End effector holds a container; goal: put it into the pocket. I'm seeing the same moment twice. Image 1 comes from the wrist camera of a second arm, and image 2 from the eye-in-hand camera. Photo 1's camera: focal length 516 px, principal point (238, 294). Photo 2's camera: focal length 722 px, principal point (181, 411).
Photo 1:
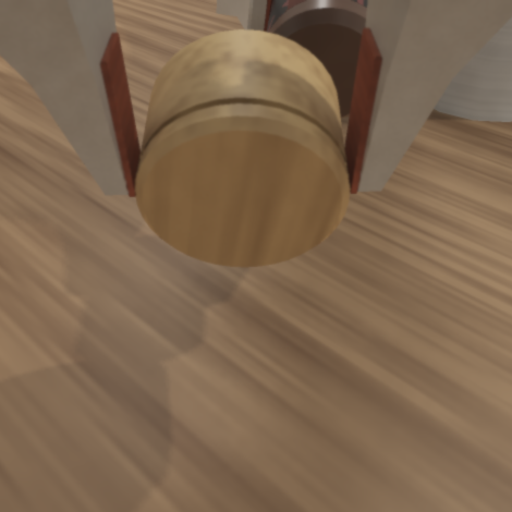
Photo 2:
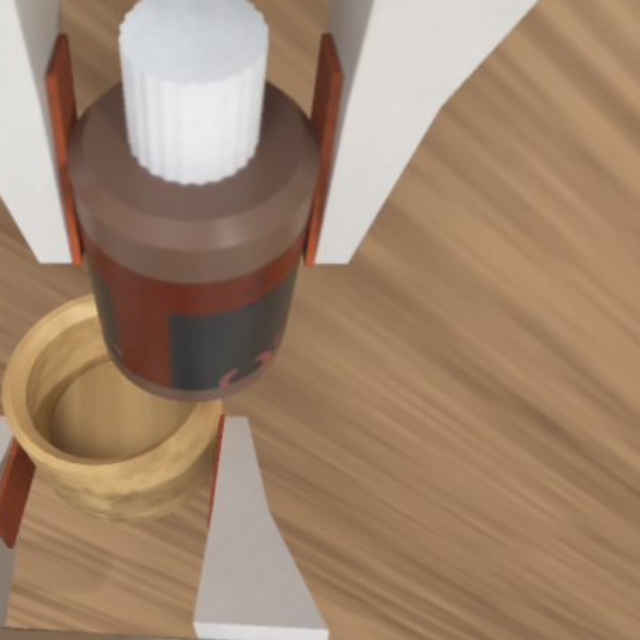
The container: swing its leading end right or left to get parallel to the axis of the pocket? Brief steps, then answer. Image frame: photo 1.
Leading end at (323, 75)
20 mm back along its center line: (329, 20)
If it were straight, that would be at (317, 24)
The difference has a component of 11.2 px right
At about 4.3 px/mm, that's 11.2 / 4.3 = 2.6 mm
Its rear end leans asin(2.6 / 20) = 7° that way, so its leading end points left
Final answer: right
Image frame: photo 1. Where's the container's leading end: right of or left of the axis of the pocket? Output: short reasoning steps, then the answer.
Leading end at (323, 75), pocket at (243, 120)
Gap along the axis ≈ 14.2 mm
Pushed straight in, it lands at (328, 119)
Its miss has a component of 84.5 px right
Scale that way ≈ 4.99 px/mm
Offset = 84.5 / 4.99 = 16.9 mm
Final answer: right
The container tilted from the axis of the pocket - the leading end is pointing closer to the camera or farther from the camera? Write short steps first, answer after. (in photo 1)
Leading end at (323, 75)
20 mm back along its center line: (329, 20)
If it were straight, that would be at (317, 24)
The difference has a component of 2.7 px closer to the camera
At about 4.14 px/mm, that's 2.7 / 4.14 = 0.7 mm
Its rear end leans asin(0.7 / 20) = 2° that way, so its leading end points farther from the camera
Final answer: farther
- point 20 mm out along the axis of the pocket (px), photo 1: (245, 61)
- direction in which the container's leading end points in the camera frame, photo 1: [-0.15, 0.86, -0.49]
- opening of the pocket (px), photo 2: (106, 375)
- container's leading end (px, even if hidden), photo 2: (192, 328)
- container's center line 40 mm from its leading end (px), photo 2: (193, 119)
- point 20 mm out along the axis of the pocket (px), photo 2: (77, 305)
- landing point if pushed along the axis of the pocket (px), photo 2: (203, 377)
